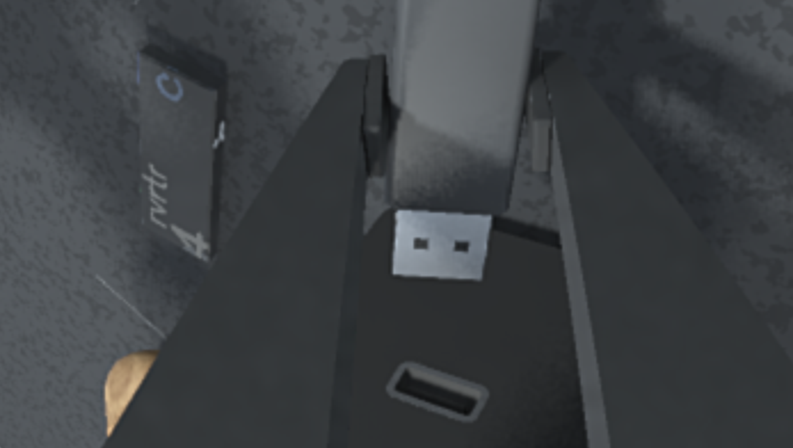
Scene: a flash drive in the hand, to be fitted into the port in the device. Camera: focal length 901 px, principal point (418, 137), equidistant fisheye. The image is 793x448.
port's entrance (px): (437, 391)
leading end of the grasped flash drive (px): (437, 267)
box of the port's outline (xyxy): [392, 366, 482, 417]
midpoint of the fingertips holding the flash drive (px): (455, 73)
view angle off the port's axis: 38°
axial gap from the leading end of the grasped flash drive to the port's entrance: 24 mm
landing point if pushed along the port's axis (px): (437, 377)
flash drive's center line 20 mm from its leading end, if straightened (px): (436, 149)
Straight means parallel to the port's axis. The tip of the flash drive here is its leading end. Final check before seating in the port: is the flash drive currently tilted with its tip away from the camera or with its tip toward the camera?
It is tilted with its tip 4° toward the camera.
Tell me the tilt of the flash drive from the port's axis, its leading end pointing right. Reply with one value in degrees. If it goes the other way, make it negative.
-5
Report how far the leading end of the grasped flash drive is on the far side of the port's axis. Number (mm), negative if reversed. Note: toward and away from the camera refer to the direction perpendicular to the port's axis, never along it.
3
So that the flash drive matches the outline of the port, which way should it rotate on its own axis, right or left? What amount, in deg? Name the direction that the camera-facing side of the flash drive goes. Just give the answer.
24° left
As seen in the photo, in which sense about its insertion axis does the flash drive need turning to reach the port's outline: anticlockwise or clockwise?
clockwise
